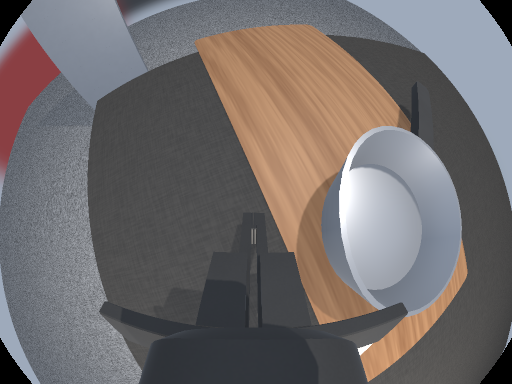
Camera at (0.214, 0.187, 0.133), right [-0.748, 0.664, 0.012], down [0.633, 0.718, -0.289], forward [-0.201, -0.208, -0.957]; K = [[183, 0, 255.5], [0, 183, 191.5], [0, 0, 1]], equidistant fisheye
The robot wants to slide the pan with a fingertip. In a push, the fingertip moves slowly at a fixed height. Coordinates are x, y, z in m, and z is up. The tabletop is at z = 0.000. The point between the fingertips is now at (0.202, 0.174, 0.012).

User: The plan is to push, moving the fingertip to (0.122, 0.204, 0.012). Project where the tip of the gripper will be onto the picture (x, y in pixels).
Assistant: (355, 178)

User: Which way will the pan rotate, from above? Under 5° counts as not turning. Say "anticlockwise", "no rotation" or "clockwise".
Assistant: clockwise
